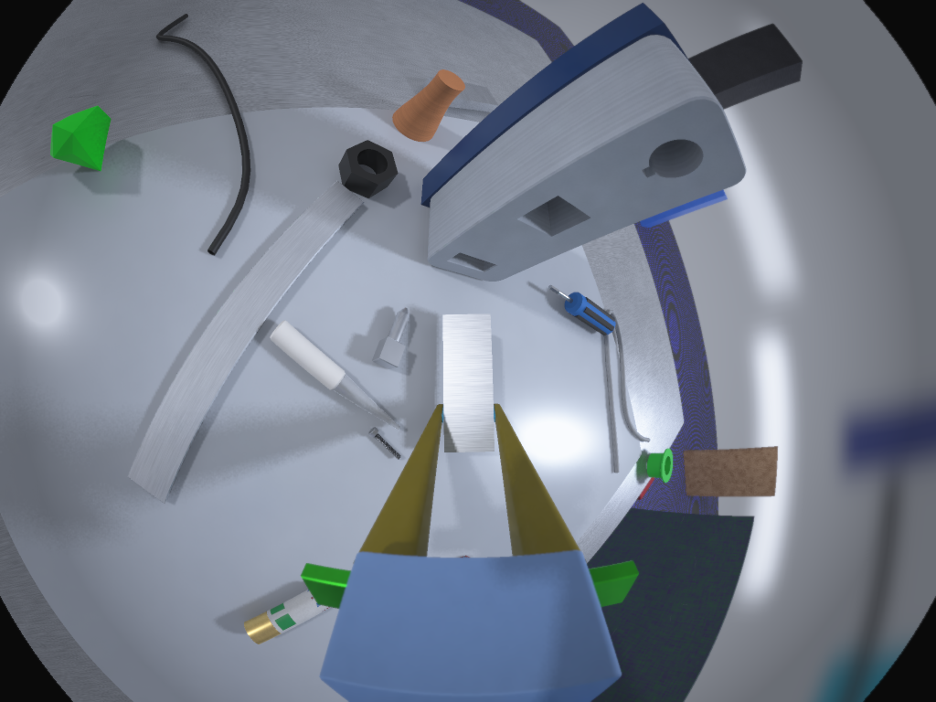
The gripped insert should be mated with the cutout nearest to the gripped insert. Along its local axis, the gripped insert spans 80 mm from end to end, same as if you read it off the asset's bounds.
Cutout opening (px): (472, 263)
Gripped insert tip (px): (466, 317)
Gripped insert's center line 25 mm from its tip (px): (467, 357)
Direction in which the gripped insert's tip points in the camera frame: [-0.02, -0.98, 0.20]
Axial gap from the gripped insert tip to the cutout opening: 35.4 mm
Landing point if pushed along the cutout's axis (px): (466, 265)
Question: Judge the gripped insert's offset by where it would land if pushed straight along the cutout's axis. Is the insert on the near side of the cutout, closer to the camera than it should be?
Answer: No
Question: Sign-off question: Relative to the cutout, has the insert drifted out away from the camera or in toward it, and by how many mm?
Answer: Out away from the camera, 2.8 mm
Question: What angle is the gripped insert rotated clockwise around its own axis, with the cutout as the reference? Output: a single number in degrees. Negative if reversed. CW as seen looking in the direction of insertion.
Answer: -36.5
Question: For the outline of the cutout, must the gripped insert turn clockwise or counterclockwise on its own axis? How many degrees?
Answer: 36.5° clockwise
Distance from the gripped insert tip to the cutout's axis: 4.9 mm
